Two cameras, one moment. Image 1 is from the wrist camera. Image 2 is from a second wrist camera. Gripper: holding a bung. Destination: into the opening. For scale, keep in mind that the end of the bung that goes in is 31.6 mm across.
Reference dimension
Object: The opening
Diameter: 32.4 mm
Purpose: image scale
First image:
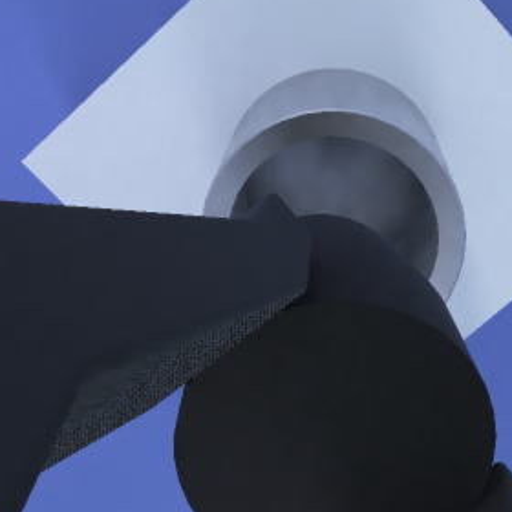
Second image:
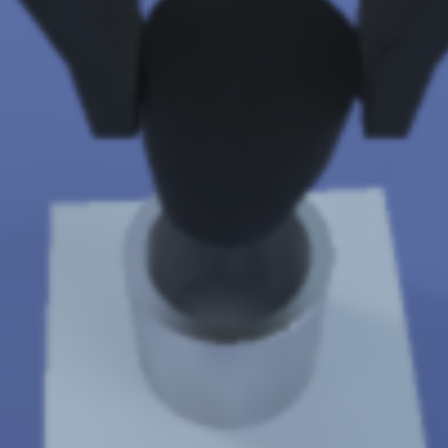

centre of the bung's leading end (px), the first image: (318, 298)
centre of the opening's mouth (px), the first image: (333, 240)
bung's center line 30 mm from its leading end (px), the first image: (332, 415)
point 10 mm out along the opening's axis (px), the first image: (332, 260)
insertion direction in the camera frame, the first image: [0.00, -0.28, 0.96]
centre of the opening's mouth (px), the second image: (228, 251)
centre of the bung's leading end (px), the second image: (225, 188)
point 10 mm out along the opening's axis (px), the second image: (228, 223)
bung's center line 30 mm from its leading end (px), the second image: (248, 76)
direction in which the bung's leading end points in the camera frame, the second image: [-0.11, 0.62, 0.77]
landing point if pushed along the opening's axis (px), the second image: (225, 260)
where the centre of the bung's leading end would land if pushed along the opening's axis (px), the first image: (321, 245)
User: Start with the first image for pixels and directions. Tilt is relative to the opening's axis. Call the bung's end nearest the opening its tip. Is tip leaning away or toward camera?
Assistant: toward
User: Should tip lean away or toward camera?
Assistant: away
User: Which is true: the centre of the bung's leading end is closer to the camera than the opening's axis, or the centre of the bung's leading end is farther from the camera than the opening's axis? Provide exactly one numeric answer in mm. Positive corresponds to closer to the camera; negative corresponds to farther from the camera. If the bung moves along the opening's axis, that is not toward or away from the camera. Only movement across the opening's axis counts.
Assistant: -0.8
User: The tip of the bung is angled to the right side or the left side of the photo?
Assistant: It is angled to the left side.
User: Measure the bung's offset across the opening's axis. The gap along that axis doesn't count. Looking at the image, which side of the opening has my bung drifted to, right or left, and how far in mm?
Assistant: Left, 1.8 mm
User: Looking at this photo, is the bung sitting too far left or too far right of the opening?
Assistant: It's sitting too far left.
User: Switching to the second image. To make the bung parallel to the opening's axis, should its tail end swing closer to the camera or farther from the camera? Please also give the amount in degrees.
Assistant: farther, 1°
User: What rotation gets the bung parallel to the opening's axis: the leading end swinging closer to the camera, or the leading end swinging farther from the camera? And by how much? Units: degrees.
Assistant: closer, 1°
